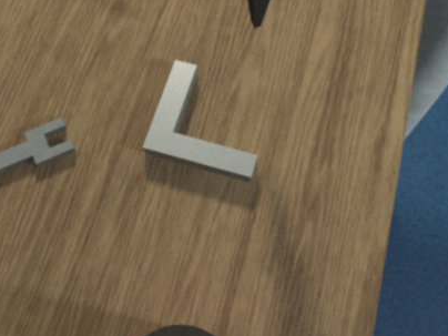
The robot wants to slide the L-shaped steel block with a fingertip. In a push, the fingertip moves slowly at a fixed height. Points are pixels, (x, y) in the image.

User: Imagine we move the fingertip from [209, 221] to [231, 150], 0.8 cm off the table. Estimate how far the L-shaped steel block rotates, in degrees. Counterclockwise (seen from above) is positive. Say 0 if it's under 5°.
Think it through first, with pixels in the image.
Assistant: In the image, it goes mostly up.
The center of mass is at [189, 130].
The push's line passes right of the center of mass.
Pushing up, right of the center of mass, turns it counterclockwise.
Answer: 20
